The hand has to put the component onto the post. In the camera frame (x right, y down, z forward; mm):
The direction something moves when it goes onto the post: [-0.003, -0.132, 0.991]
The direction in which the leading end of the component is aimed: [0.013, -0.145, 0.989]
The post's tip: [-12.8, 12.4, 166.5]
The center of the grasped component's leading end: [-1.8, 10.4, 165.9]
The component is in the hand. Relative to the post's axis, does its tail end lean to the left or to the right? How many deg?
1° left
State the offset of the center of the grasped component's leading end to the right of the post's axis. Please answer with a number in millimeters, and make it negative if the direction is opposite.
11
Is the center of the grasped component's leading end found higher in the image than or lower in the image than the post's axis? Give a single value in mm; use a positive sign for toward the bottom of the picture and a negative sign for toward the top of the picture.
-2
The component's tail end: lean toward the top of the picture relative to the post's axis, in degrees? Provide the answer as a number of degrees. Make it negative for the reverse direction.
-1
